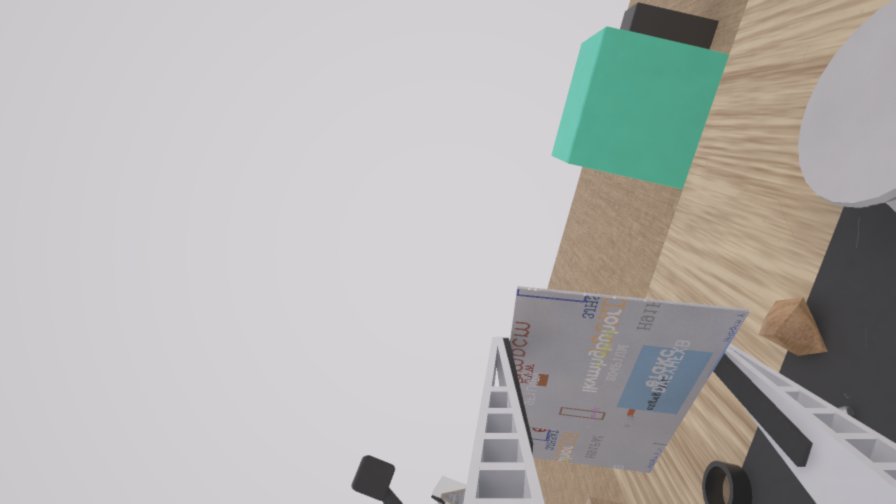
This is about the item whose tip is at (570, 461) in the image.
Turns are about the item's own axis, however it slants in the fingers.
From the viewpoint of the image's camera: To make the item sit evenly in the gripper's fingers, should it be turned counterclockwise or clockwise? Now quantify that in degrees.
counterclockwise, 8°
